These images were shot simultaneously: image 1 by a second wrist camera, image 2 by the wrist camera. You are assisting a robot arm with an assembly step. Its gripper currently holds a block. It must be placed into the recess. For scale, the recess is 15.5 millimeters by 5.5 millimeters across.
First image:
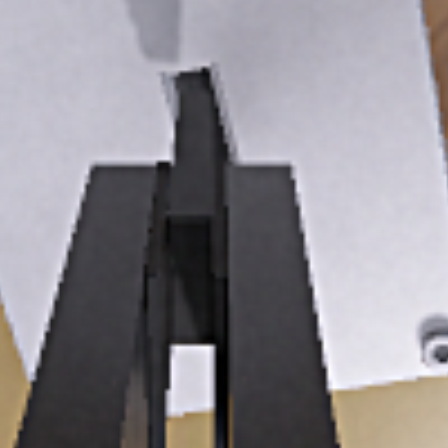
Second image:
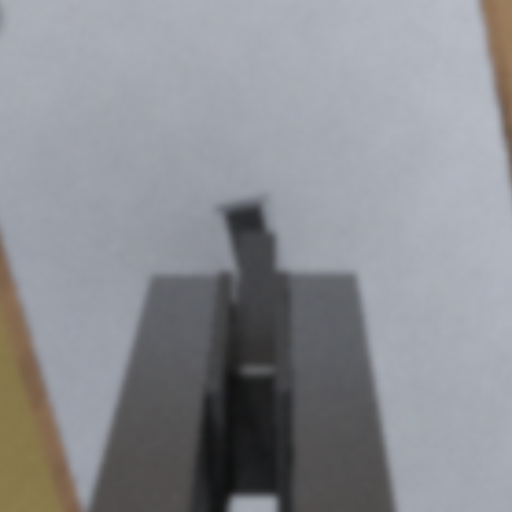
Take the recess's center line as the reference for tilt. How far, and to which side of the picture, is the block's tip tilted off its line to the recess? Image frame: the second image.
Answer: 4° to the right
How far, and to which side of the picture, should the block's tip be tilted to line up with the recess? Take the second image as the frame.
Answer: 4° to the left
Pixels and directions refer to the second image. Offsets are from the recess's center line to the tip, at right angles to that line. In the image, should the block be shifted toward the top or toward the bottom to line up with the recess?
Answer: Toward the top
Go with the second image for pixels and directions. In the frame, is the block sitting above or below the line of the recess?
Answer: Below
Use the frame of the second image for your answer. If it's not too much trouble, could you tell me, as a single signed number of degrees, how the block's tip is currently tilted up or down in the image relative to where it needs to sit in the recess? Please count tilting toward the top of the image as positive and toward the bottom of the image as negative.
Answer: +6°
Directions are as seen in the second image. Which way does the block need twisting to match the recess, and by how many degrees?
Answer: Counterclockwise, 13°
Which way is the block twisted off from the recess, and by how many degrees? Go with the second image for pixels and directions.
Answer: Clockwise, 13°
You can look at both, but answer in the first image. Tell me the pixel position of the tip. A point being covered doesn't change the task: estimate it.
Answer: (196, 143)
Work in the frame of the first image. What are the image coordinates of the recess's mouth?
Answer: (201, 124)
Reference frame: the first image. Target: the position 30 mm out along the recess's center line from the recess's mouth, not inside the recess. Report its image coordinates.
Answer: (181, 216)
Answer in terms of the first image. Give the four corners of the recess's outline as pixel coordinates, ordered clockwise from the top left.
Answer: (170, 77), (208, 70), (232, 169), (195, 175)
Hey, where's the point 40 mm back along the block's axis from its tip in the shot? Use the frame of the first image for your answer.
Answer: (191, 254)
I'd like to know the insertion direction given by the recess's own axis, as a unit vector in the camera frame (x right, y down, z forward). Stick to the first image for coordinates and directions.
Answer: [0.07, -0.48, 0.88]
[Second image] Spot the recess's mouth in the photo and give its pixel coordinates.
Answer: (255, 263)
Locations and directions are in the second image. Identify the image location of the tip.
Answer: (259, 284)
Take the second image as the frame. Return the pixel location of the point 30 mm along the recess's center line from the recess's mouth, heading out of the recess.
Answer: (269, 317)
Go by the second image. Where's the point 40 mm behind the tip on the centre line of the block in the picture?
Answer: (254, 405)
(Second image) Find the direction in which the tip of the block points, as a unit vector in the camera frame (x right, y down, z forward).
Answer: [-0.01, -0.39, 0.92]
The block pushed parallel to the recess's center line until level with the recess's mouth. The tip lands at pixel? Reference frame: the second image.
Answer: (255, 269)
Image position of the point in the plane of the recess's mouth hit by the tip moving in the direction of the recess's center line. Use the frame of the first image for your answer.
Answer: (201, 118)
